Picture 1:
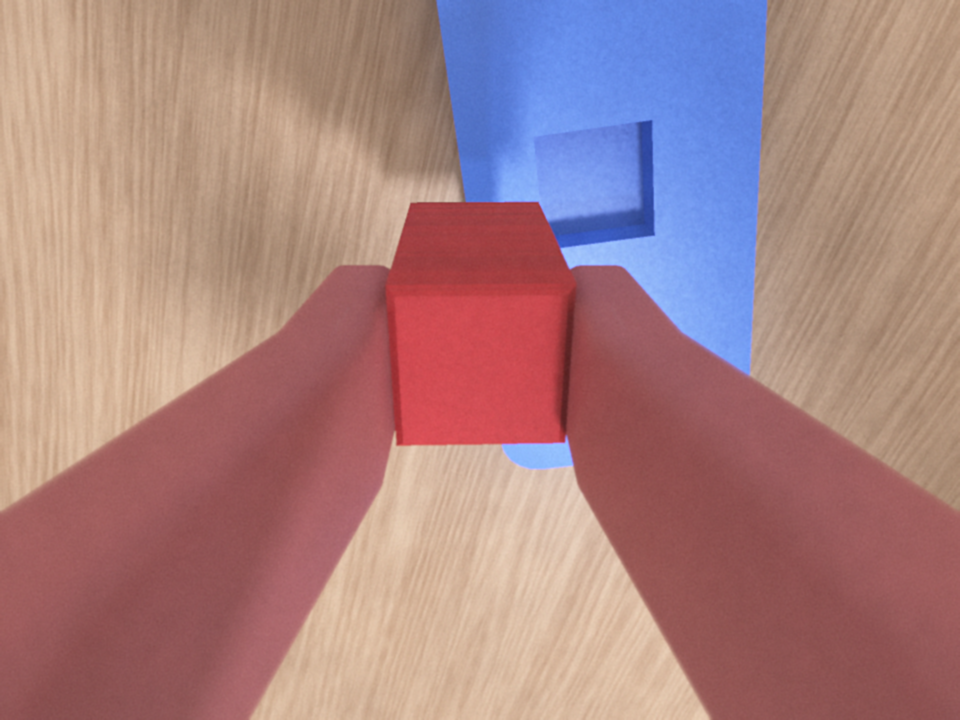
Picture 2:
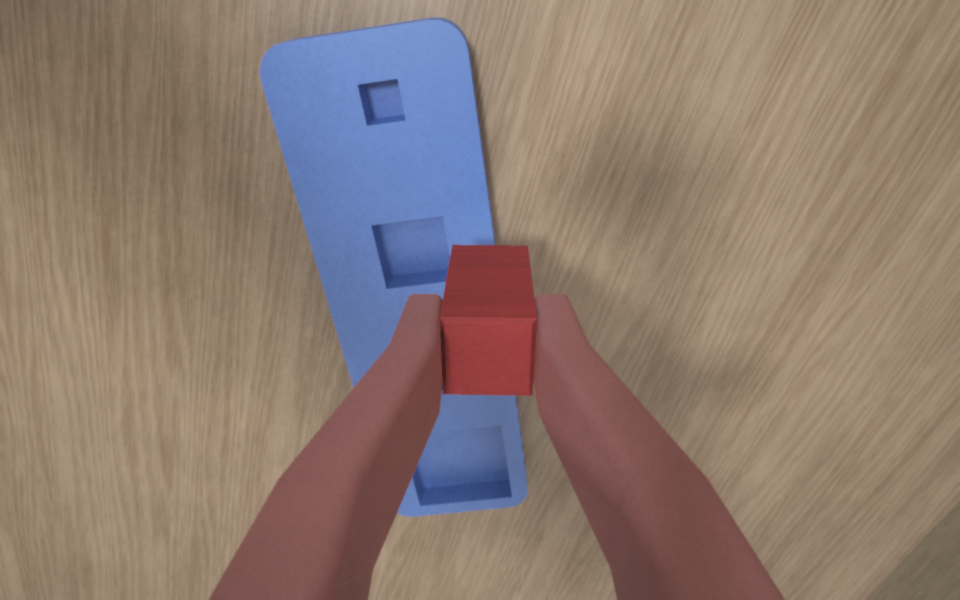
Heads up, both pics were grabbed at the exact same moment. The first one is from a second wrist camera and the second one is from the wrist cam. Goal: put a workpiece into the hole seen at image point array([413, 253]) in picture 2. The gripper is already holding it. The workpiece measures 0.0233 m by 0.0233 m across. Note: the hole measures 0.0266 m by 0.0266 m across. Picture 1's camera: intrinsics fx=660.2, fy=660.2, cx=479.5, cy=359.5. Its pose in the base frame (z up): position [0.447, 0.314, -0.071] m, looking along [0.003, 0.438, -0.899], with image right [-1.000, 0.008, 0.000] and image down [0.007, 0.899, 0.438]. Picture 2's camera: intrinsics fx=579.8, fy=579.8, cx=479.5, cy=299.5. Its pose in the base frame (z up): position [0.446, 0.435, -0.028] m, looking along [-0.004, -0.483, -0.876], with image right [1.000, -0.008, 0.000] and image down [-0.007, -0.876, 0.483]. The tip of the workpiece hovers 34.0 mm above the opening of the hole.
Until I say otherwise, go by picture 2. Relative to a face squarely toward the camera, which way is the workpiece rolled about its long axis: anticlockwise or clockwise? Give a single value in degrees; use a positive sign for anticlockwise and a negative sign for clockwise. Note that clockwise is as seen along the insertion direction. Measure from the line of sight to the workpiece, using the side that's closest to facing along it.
1
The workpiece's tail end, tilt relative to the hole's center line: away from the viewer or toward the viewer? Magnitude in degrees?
0°
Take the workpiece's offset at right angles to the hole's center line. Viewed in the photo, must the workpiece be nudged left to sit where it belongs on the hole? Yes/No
Yes
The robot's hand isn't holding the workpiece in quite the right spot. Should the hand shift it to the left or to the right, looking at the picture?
It should shift it to the left.
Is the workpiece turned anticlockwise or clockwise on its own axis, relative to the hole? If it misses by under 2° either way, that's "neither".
Clockwise
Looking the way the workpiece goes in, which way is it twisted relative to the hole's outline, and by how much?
Clockwise, 8°
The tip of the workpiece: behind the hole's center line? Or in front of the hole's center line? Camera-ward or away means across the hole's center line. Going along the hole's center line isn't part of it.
In front
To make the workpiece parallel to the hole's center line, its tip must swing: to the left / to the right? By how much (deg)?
Left, 1°
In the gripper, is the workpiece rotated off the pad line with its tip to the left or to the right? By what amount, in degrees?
Right, 1°
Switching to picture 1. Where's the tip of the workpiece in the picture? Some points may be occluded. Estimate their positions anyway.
(474, 261)
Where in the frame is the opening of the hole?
(596, 187)
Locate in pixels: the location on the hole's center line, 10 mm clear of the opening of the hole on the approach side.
(603, 197)
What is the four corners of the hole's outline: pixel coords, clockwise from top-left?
(533, 136), (652, 119), (654, 235), (544, 250)
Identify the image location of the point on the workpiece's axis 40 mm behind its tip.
(480, 352)
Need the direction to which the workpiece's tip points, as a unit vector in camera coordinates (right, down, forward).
[-0.03, -0.44, 0.90]
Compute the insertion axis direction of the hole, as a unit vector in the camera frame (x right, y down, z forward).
[0.00, -0.44, 0.90]
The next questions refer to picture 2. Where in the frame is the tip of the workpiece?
(489, 277)
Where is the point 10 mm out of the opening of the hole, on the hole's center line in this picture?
(410, 265)
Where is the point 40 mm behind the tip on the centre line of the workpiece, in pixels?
(488, 346)
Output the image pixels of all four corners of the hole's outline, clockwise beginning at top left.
(371, 225), (442, 216), (454, 280), (386, 289)
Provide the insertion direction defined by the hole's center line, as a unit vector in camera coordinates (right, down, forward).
[0.00, -0.48, 0.88]
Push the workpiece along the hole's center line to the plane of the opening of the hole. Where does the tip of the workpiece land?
(488, 236)
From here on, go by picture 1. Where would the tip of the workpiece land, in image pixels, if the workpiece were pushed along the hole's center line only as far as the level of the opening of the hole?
(475, 218)
